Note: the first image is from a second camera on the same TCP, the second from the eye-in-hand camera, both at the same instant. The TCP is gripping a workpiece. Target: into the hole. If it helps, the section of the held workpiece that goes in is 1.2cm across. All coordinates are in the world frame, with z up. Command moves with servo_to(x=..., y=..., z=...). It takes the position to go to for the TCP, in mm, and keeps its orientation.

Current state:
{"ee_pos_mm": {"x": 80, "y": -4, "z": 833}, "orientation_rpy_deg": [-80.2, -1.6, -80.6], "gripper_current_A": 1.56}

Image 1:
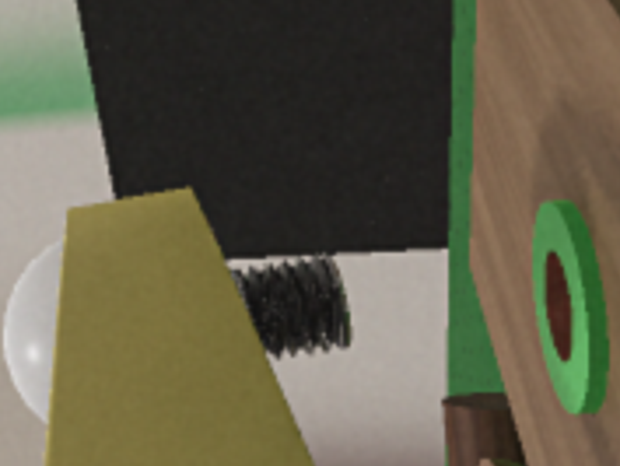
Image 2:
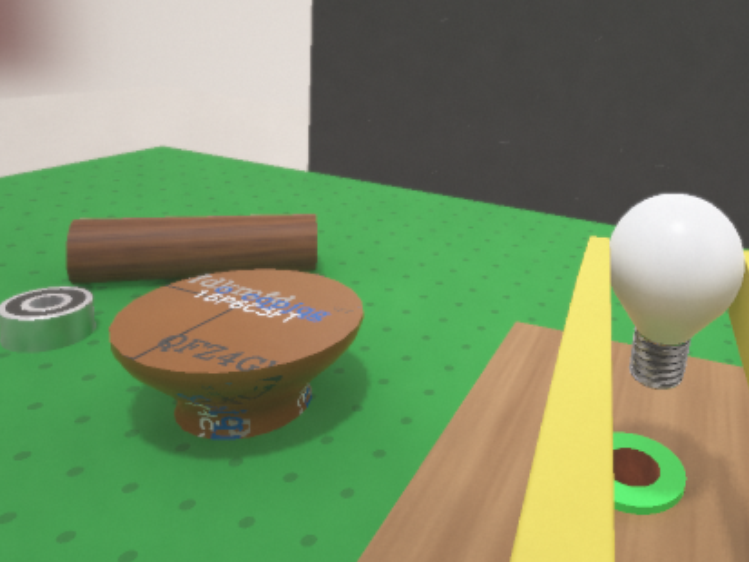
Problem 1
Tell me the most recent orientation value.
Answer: [-80.2, -1.6, -80.6]
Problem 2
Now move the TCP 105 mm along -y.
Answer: servo_to(x=80, y=-109, z=833)
